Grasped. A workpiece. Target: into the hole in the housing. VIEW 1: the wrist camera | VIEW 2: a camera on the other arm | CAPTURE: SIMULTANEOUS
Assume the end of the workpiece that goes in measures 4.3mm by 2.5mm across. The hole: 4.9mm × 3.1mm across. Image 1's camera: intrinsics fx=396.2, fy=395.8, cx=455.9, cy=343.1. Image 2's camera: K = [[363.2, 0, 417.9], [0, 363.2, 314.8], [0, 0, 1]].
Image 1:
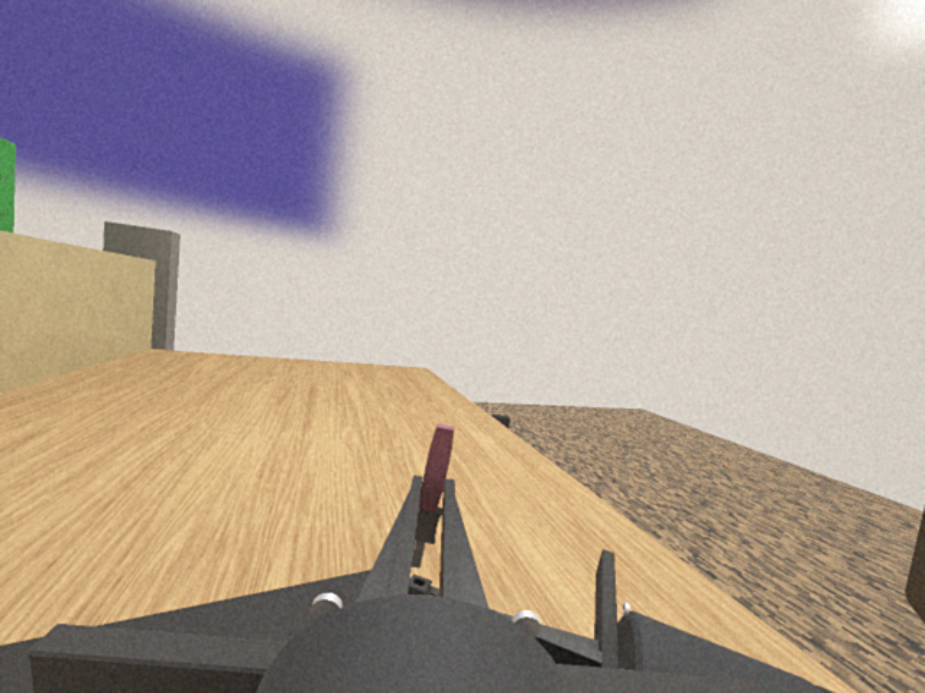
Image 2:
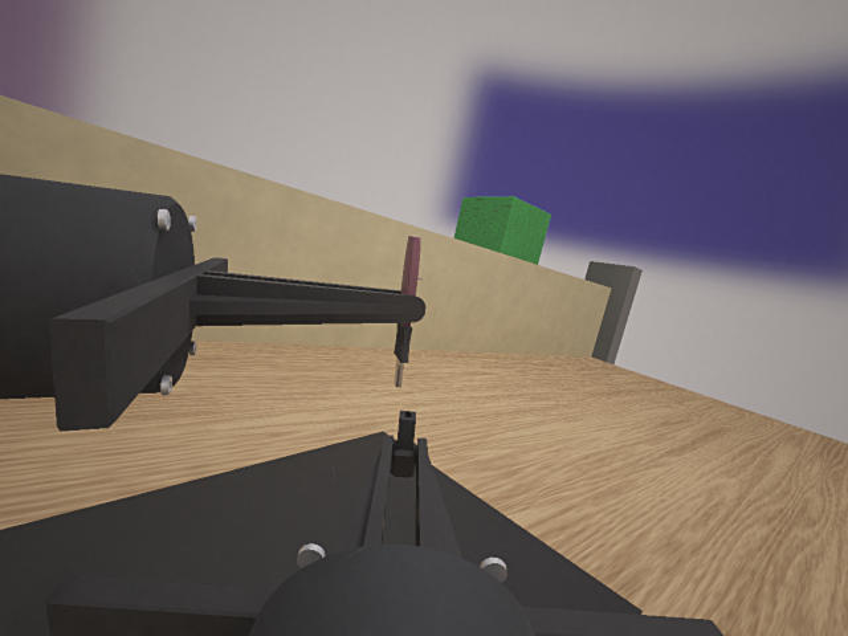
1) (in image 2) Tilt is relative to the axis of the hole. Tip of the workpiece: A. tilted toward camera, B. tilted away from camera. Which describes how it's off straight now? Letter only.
B
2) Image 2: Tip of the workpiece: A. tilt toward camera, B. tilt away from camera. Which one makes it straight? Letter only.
A
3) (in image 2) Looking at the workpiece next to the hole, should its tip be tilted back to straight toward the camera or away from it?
Its tip should be tilted back toward the camera.
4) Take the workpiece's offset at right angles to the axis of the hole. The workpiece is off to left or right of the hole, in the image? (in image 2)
Left
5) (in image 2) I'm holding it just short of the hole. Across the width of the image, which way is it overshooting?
To the left.
